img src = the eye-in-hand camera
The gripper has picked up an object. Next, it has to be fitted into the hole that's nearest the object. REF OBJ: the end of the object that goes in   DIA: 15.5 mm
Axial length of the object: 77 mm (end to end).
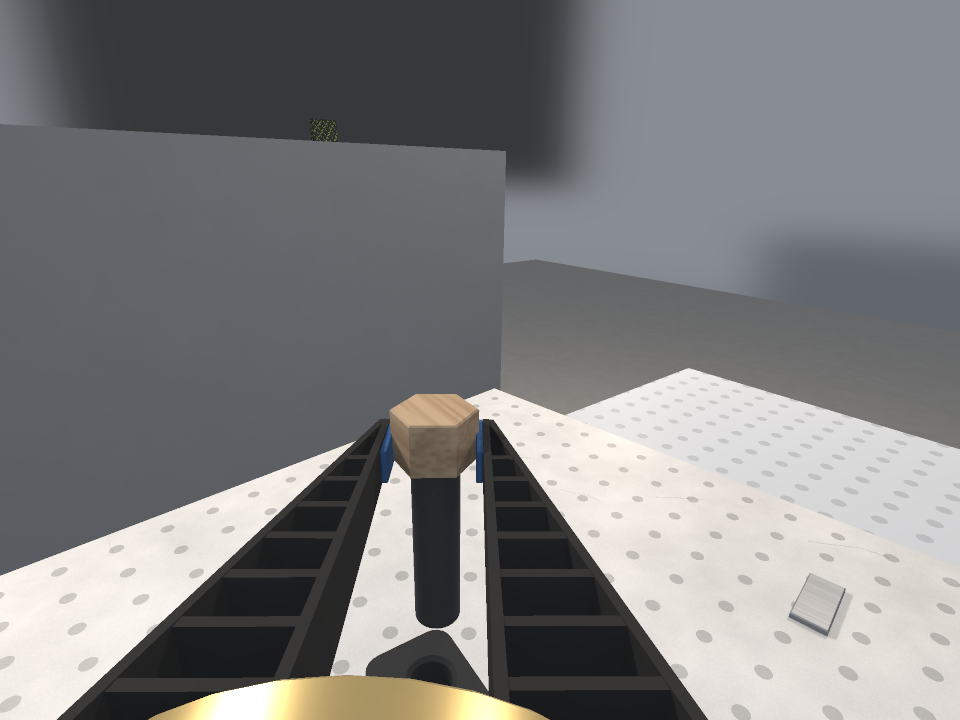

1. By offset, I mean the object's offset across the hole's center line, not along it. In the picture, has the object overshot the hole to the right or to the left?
It has overshot to the right.

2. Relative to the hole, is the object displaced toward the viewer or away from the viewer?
Toward the viewer

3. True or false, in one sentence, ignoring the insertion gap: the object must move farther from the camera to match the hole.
True, it must move farther from the camera.
